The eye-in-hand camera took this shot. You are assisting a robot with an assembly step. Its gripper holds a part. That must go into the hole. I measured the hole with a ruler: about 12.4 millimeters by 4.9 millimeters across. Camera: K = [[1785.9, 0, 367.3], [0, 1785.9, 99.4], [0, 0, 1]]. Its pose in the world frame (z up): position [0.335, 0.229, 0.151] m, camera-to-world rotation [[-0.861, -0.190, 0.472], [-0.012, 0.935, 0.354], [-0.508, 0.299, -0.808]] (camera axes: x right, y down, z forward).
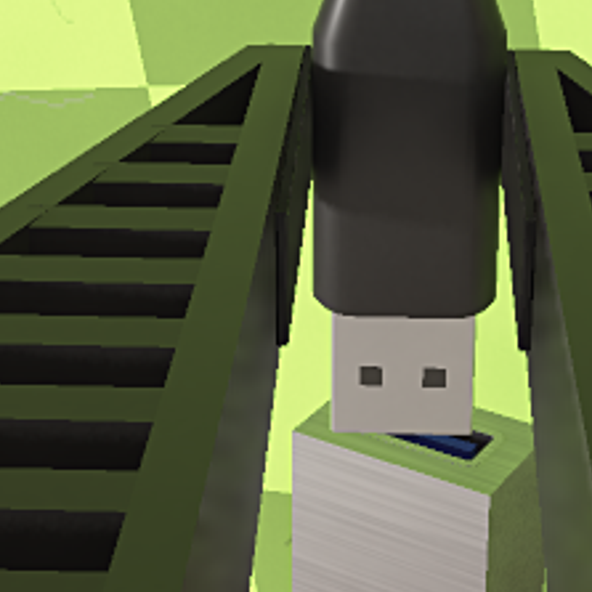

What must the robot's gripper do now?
Turn the part 29° clockwise, as seen from its back end. Move the part 1.8 mm right and 6.9 mm away from the camera. Then slide it straight in.

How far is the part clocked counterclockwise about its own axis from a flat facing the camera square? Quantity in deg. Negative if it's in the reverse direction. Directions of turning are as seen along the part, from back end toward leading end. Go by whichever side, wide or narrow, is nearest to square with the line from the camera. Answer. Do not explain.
0

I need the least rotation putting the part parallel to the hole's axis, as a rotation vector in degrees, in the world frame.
[1, 0, 0]

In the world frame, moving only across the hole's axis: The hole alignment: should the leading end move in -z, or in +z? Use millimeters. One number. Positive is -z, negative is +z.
7.0

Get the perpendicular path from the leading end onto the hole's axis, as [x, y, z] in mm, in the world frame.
[1.7, 0.0, -7.0]

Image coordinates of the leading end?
(401, 421)

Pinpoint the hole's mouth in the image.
(422, 430)

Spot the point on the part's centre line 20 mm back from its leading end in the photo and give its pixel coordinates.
(405, 210)

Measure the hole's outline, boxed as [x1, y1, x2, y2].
[349, 400, 495, 462]

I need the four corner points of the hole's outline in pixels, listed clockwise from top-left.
(349, 423), (376, 400), (495, 437), (470, 462)

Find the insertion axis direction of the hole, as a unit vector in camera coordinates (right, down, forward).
[-0.01, 0.94, 0.35]

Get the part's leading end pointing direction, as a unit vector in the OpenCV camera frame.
[-0.01, 0.93, 0.37]

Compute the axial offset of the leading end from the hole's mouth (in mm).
5.0

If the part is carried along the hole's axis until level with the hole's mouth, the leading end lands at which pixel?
(400, 471)
